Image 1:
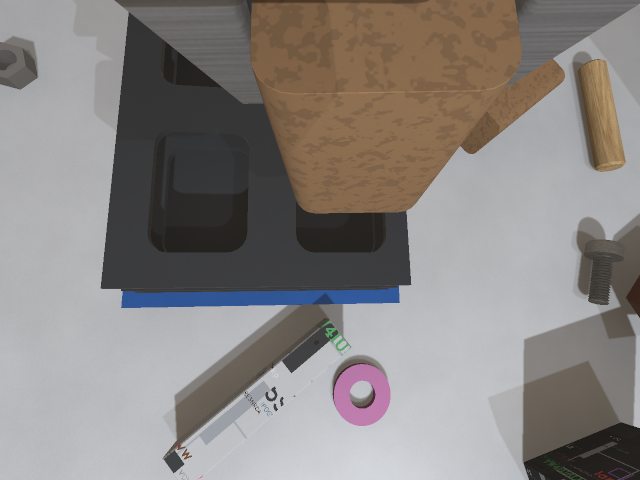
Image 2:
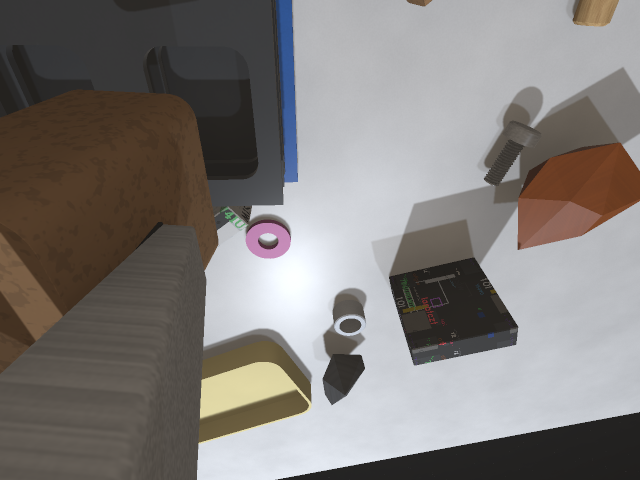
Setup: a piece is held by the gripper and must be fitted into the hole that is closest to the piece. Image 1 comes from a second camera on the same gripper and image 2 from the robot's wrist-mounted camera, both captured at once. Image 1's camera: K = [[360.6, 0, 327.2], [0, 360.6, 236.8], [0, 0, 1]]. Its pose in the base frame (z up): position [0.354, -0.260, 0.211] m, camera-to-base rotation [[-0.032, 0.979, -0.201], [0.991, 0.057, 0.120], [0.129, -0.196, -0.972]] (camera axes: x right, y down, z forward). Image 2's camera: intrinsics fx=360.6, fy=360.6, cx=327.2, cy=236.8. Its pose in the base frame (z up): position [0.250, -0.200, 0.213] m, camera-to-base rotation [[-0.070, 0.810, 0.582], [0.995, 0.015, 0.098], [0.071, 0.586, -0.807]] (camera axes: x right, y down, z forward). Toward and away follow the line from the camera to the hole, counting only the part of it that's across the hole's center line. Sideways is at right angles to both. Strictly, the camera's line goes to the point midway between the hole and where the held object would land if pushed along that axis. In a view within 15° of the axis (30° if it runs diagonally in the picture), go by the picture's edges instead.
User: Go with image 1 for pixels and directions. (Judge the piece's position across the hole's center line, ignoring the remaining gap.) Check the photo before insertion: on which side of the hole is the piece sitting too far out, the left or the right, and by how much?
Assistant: The left, 4.6 mm

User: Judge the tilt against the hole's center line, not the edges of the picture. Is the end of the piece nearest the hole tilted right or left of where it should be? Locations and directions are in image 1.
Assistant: right

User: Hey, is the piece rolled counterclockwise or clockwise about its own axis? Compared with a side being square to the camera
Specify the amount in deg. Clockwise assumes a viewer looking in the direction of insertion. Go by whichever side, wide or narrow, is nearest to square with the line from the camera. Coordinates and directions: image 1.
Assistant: 7.8 deg counterclockwise

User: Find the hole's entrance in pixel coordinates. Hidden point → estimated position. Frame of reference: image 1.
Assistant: (340, 191)

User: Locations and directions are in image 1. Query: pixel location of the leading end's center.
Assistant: (355, 130)

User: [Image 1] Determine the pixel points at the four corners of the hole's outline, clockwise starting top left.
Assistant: (295, 132), (380, 136), (387, 252), (296, 252)

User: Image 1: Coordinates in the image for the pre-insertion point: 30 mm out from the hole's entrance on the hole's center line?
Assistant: (354, 165)

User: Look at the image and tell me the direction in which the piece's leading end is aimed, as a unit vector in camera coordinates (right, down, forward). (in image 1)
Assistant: [0.01, 0.20, 0.98]

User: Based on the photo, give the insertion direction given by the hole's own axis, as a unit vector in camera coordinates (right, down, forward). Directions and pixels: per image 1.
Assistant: [-0.13, 0.20, 0.97]

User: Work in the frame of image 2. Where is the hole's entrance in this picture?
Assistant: (205, 120)

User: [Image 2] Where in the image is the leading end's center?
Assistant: (149, 182)

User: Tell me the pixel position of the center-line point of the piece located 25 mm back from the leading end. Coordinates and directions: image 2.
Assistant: (98, 230)

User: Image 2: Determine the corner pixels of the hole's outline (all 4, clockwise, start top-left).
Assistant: (137, 46), (246, 46), (260, 179), (172, 180)

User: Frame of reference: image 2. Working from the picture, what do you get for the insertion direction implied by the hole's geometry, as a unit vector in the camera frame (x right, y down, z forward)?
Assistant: [-0.07, -0.59, 0.81]

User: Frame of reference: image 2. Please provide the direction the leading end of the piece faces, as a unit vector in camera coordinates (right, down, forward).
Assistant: [0.07, -0.58, 0.81]

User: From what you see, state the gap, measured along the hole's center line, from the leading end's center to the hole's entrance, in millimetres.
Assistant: 55.9

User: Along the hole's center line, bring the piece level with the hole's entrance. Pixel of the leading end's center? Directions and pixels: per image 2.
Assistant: (193, 120)

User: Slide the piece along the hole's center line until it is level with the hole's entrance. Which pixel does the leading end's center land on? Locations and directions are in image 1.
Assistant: (329, 191)
